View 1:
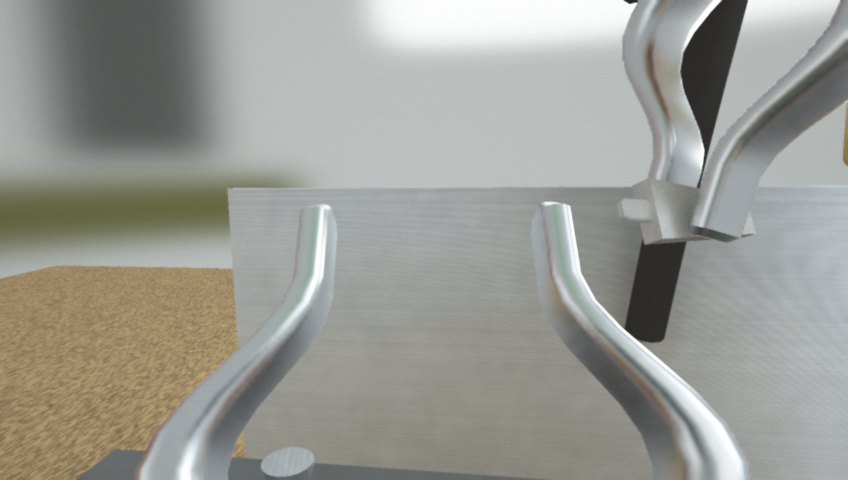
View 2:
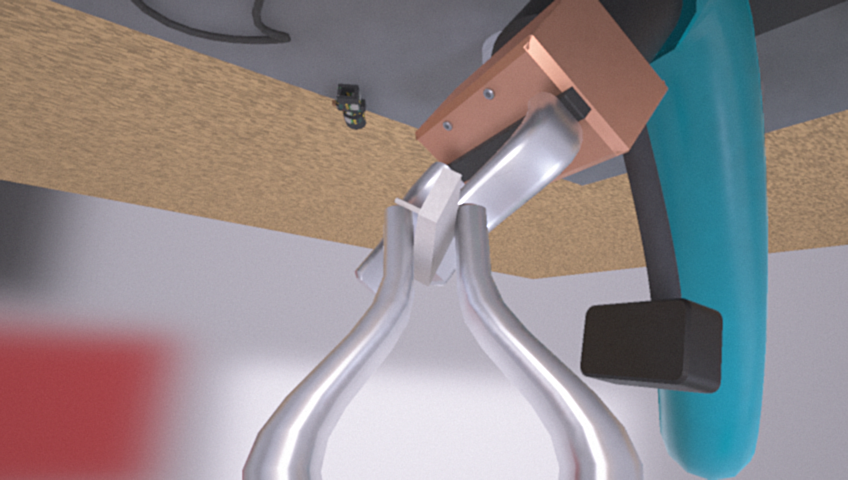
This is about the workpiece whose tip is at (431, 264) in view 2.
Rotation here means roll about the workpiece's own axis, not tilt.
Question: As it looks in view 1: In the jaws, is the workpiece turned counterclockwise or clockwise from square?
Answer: Counterclockwise
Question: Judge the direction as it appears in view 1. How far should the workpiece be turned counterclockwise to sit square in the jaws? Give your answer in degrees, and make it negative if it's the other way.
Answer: -27.3
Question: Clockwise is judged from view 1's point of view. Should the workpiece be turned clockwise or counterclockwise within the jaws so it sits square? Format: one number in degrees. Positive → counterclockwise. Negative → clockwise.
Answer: -27.3
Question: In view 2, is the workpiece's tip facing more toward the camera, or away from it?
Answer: Away
